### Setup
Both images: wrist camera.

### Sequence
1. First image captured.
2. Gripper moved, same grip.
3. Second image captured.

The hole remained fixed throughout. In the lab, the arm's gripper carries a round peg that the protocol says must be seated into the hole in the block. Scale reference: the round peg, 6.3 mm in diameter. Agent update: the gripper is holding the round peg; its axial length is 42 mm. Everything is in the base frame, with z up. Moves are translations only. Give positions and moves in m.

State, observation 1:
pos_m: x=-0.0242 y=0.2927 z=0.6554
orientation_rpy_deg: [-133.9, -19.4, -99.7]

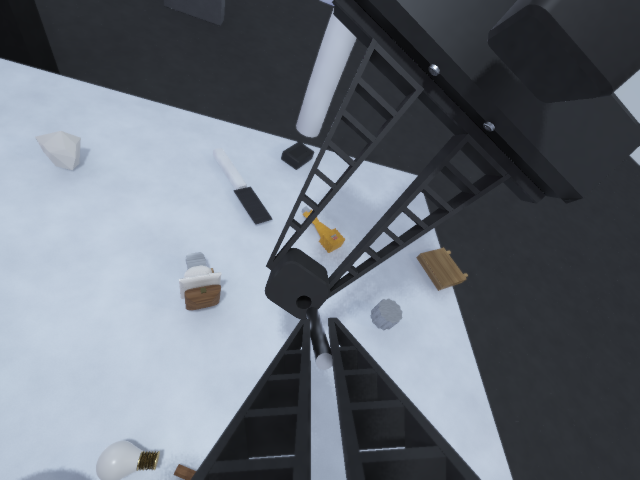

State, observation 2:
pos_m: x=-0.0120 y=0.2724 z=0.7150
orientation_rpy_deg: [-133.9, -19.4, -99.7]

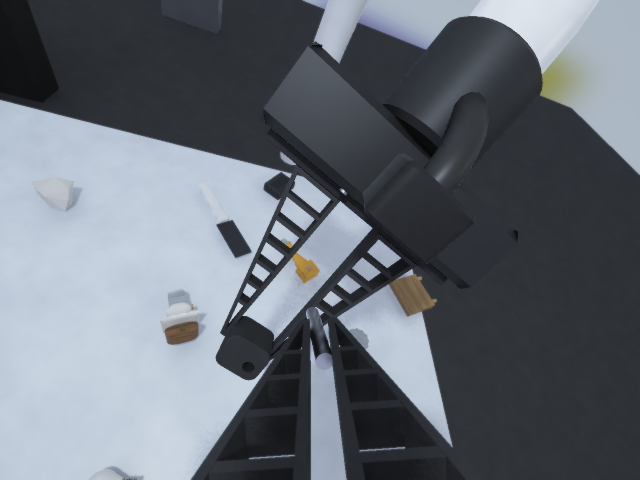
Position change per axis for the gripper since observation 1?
x=0.0122 y=-0.0203 z=0.0596
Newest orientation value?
[-133.9, -19.4, -99.7]
